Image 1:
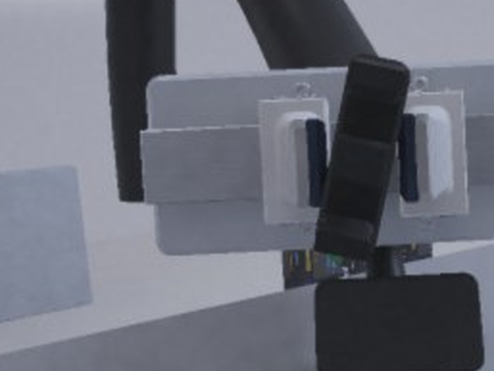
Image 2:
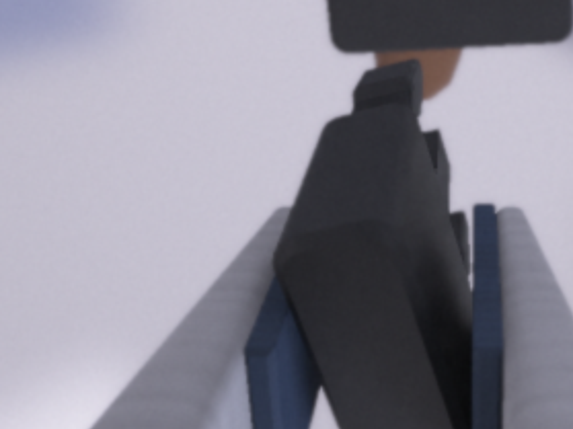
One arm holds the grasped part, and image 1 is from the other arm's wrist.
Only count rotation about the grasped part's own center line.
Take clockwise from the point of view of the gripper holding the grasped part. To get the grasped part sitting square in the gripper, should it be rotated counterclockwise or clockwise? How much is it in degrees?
clockwise, 14.4 deg

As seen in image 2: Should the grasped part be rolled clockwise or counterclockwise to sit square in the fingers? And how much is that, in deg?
clockwise, 14.4 deg

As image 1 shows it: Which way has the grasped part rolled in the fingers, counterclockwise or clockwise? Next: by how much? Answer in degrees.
clockwise, 14.4 deg

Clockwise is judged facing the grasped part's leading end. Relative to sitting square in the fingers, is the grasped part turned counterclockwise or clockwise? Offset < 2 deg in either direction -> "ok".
clockwise
